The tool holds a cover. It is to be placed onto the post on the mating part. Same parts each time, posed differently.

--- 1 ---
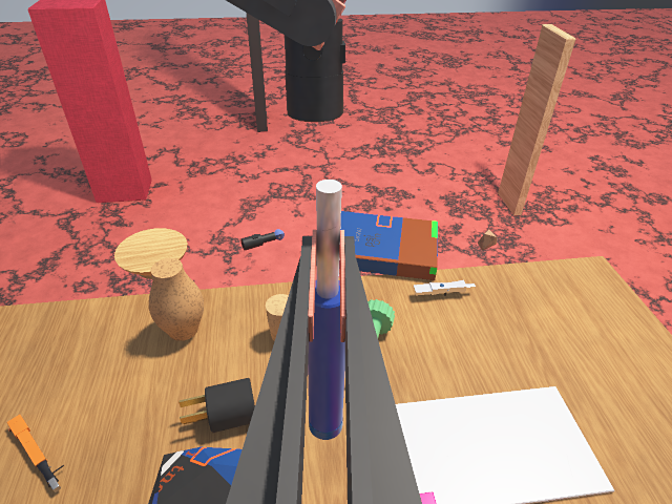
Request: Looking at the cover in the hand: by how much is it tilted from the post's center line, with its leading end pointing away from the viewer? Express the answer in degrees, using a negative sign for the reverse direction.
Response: -8

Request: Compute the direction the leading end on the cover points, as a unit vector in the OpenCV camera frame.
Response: [0.00, 0.85, 0.53]

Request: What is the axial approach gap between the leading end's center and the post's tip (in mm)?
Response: 22

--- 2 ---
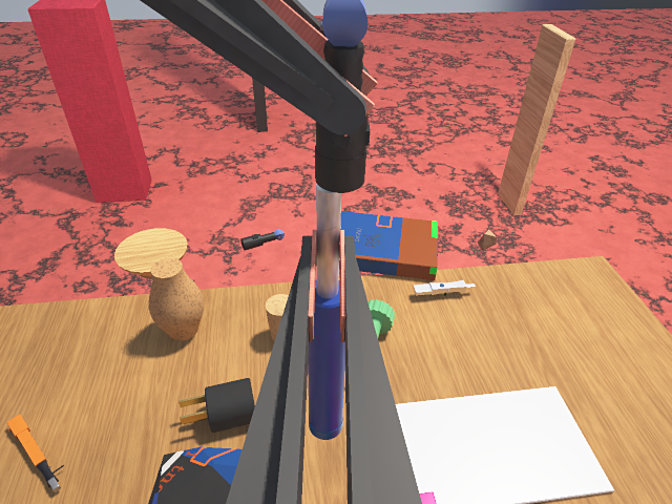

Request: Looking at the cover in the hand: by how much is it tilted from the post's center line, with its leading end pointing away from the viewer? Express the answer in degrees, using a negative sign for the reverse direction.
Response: 1

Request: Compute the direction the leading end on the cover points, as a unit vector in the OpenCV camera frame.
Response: [-0.02, 0.76, 0.65]

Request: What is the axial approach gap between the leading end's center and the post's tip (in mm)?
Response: 3

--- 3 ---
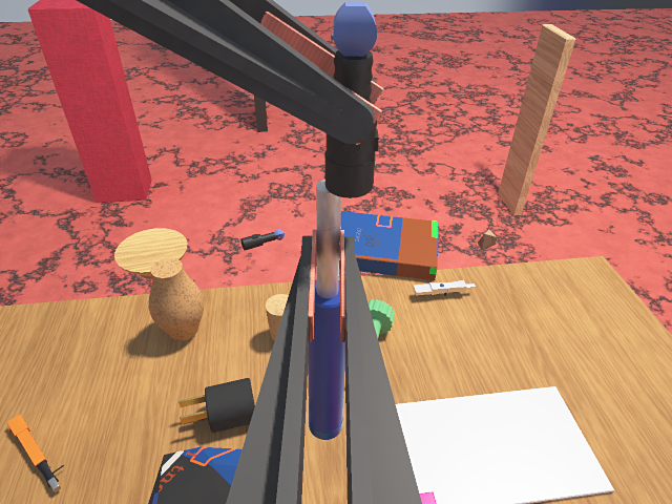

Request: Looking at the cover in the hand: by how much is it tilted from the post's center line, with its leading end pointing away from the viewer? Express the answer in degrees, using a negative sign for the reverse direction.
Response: 0

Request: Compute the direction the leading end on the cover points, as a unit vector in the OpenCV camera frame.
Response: [-0.01, 0.77, 0.64]

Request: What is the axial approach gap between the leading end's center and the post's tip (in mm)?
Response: 1

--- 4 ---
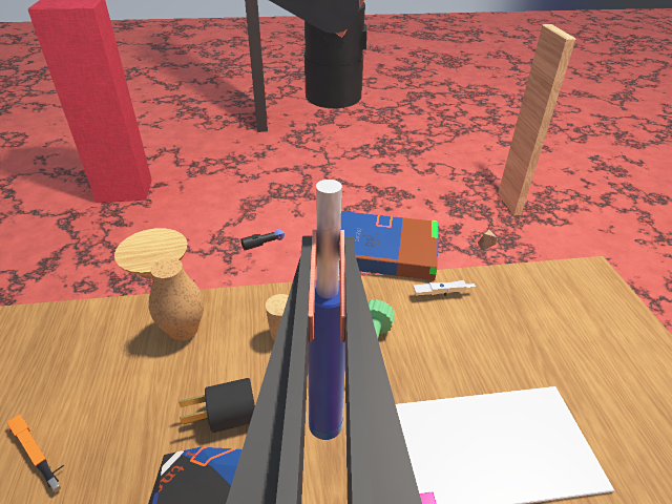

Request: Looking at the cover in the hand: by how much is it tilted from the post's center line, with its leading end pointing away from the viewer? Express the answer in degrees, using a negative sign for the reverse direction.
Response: 3

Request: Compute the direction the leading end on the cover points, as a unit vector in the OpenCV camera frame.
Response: [-0.01, 0.74, 0.67]

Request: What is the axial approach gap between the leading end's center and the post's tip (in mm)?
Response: 26

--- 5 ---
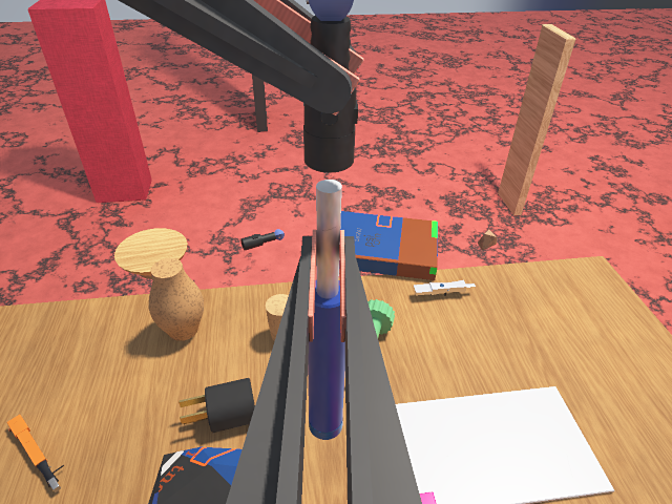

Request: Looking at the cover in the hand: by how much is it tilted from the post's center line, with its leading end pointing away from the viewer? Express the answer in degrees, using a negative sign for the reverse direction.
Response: 0

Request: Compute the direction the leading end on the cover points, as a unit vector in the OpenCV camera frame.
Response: [-0.02, 0.77, 0.64]

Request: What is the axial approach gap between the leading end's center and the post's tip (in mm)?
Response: 7

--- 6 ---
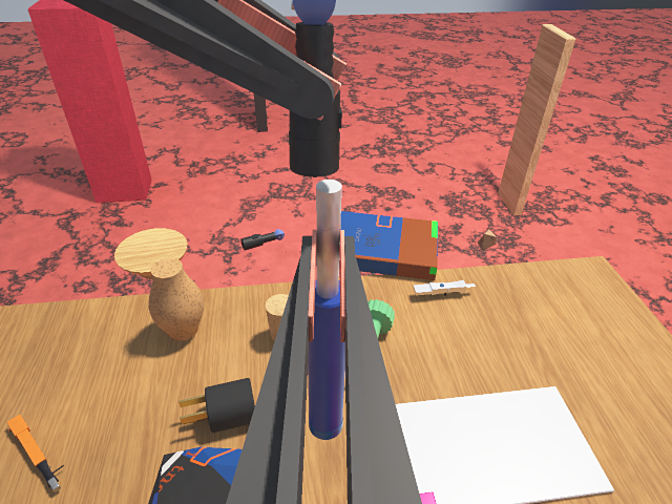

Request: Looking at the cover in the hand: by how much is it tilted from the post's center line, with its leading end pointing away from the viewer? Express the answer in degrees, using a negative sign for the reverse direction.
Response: -9

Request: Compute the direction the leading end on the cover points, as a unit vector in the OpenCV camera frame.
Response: [-0.02, 0.86, 0.51]

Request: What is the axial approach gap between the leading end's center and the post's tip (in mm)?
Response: 6

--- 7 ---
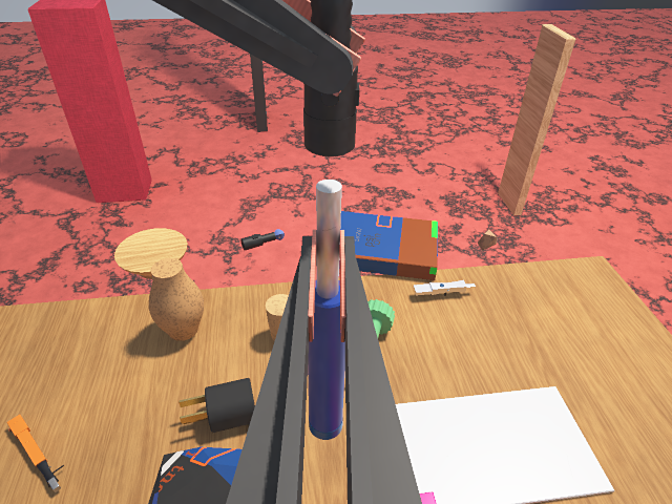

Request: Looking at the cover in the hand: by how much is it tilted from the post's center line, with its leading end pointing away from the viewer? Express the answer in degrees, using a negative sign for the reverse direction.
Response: 0

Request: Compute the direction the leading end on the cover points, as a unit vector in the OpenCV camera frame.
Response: [-0.02, 0.77, 0.64]

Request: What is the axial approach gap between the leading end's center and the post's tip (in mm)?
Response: 12

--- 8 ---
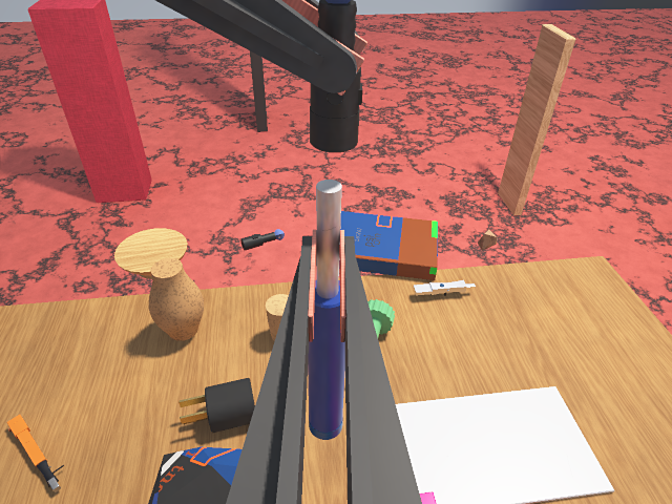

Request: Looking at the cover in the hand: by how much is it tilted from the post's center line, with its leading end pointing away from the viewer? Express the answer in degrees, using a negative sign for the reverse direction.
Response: -1

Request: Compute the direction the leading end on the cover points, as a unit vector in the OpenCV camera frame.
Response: [-0.03, 0.78, 0.62]

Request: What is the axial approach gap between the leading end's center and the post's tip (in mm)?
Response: 9
